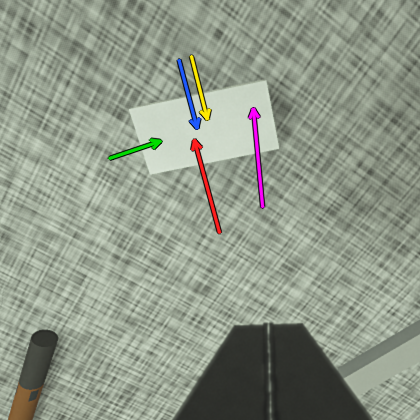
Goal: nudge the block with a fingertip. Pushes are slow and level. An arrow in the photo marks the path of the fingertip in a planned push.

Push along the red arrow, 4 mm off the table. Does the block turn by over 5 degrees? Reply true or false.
true
